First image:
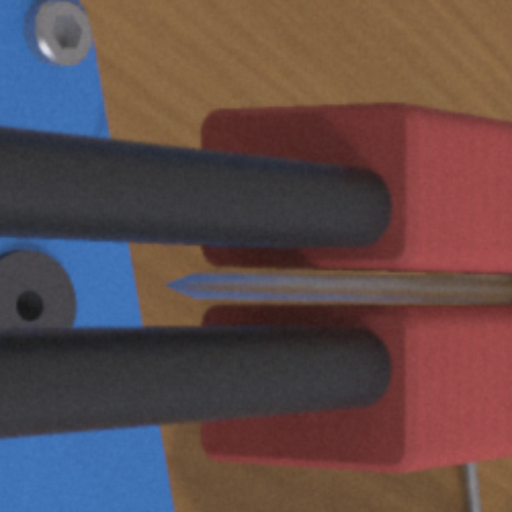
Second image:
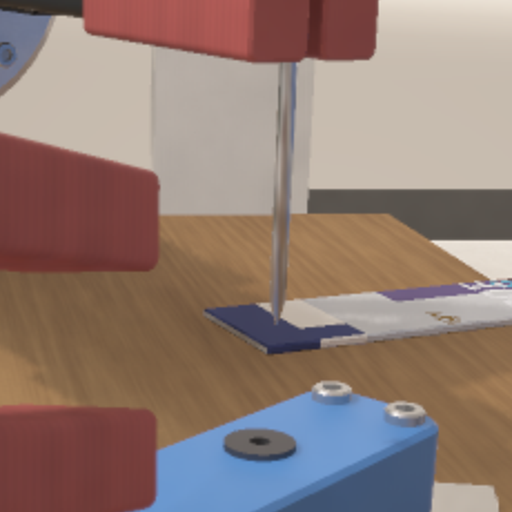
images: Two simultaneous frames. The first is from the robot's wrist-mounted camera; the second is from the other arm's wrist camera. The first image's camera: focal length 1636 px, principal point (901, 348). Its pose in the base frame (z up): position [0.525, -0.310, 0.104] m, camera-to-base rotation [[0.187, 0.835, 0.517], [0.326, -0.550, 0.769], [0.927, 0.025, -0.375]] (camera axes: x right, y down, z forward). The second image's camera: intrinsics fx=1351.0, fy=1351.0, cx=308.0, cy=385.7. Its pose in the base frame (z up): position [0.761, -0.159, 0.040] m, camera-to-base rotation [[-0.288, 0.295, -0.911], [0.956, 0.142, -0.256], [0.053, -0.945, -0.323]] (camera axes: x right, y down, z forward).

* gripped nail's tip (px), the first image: (167, 285)
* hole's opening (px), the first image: (30, 305)
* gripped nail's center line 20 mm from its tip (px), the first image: (343, 287)
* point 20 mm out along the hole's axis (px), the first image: (190, 309)
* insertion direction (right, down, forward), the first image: [-0.93, -0.02, 0.37]
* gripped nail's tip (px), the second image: (276, 324)
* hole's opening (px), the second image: (259, 441)
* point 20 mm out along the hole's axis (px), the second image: (265, 308)
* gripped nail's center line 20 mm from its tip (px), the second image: (283, 184)
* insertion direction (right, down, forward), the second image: [-0.05, 0.94, 0.32]
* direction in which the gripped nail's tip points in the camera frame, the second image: [-0.05, 0.94, 0.32]
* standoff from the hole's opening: 17.3 mm
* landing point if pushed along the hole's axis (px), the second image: (270, 438)
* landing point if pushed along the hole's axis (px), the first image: (29, 283)

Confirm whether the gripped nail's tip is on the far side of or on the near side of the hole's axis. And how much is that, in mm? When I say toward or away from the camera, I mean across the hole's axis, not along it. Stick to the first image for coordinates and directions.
near side, 0.1 mm
